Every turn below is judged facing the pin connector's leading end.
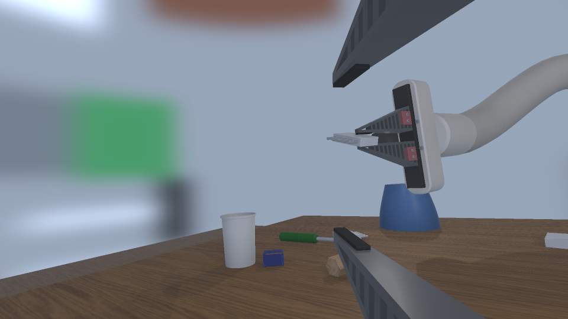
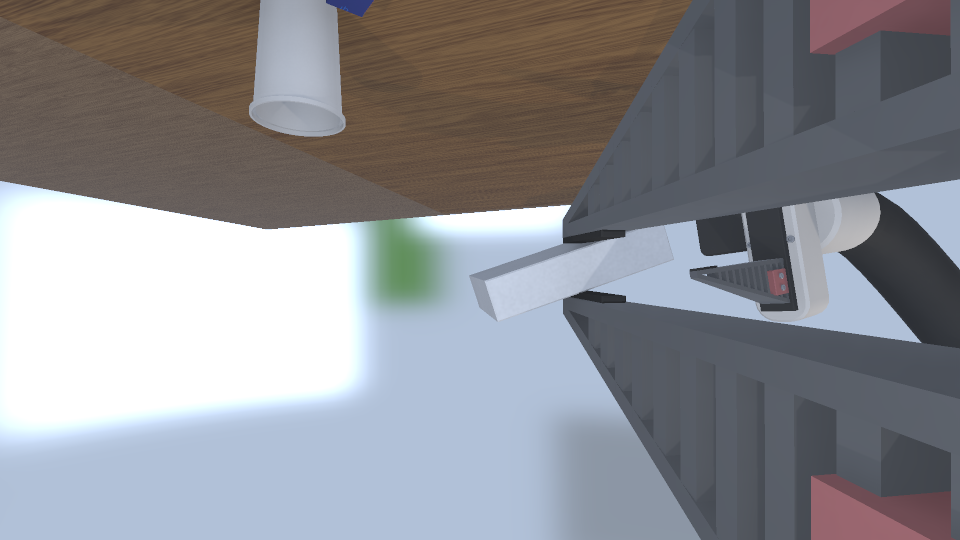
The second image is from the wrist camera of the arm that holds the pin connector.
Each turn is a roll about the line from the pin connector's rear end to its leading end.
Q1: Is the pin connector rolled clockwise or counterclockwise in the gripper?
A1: Clockwise
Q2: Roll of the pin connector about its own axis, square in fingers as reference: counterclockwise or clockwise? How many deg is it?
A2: Clockwise, 18.0°
